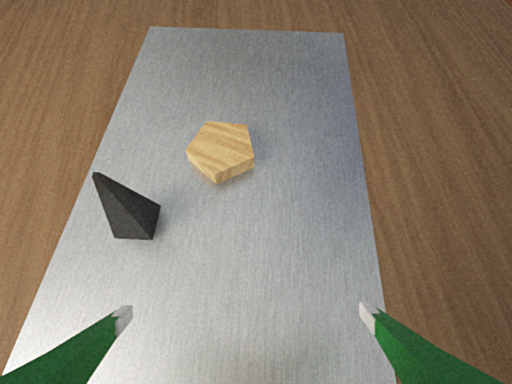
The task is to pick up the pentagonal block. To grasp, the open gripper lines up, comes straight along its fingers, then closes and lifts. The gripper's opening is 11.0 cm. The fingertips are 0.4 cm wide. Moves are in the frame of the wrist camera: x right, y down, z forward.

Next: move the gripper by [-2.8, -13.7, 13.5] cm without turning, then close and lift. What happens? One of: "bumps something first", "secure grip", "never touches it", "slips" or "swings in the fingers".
never touches it

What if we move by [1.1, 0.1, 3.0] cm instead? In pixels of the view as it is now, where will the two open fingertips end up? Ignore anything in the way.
[173, 292] and [358, 290]

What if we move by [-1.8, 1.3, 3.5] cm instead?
[129, 308] and [309, 306]

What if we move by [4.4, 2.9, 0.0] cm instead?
[223, 371] and [448, 369]

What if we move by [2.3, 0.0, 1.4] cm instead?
[188, 300] and [392, 297]
